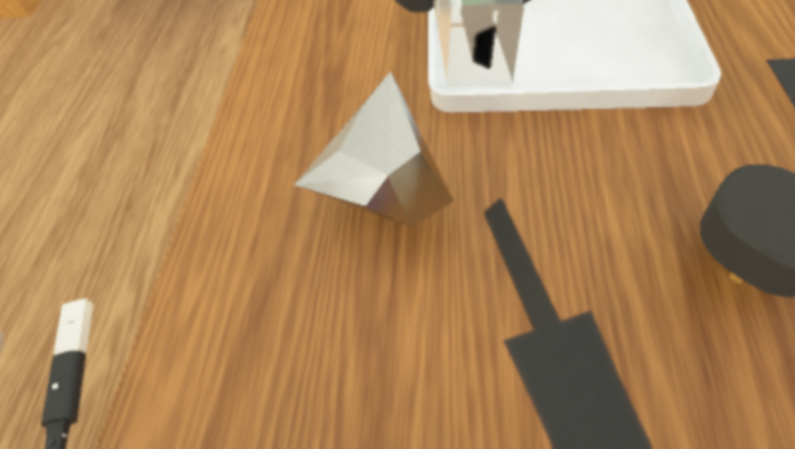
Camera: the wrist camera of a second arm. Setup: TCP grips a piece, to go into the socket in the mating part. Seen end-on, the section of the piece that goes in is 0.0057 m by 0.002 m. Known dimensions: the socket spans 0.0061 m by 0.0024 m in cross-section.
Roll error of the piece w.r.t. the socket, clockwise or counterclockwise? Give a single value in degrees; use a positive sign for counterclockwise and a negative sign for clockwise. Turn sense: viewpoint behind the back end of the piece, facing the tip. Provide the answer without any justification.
+22
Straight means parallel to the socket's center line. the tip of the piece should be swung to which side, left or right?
right
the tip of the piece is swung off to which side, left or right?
left
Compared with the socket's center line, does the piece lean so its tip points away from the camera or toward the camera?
toward
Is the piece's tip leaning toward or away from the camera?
It's leaning toward the camera.
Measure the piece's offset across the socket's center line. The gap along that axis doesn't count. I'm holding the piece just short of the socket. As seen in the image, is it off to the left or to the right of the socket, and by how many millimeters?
To the left, 2.6 mm
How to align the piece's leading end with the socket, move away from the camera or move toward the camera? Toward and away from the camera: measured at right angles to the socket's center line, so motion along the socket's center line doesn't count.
toward
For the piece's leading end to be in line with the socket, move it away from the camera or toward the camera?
toward
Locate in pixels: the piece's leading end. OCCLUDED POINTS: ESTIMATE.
[499, 219]
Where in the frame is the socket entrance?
[483, 48]
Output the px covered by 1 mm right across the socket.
9.0
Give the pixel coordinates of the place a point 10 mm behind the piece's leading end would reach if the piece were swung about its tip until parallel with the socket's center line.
[525, 334]
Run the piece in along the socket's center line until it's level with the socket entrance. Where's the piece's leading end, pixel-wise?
[465, 69]
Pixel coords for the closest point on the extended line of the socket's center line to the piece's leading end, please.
[525, 195]
